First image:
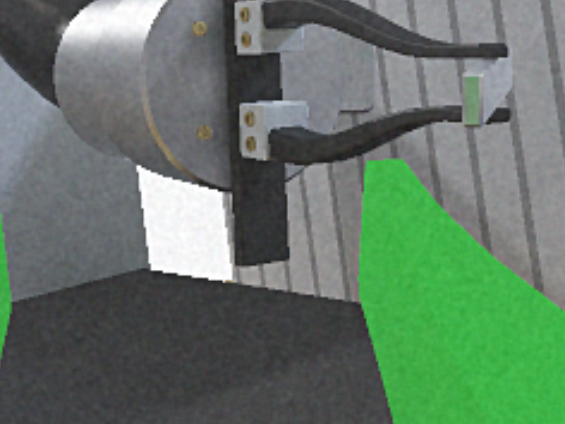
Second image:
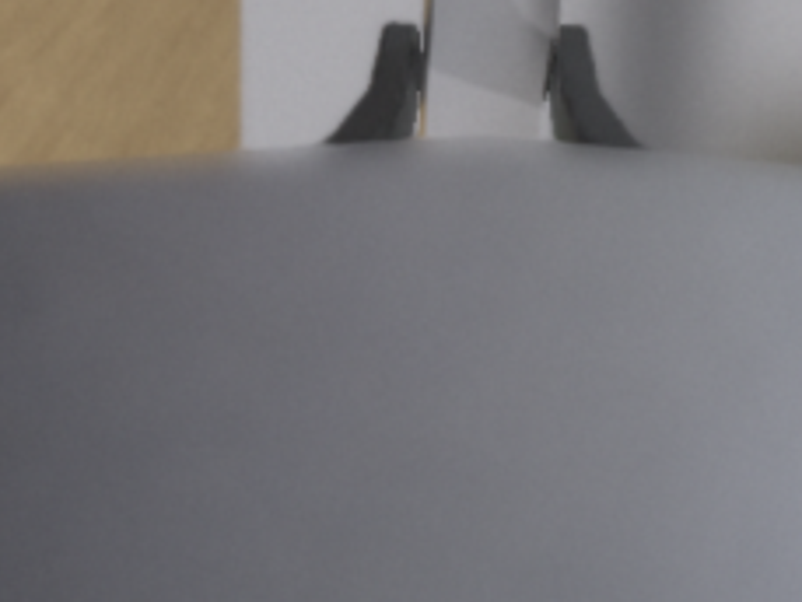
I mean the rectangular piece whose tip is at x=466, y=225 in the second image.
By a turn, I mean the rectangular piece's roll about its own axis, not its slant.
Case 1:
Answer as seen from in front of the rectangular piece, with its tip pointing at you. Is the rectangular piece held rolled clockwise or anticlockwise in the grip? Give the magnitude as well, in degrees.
4° clockwise
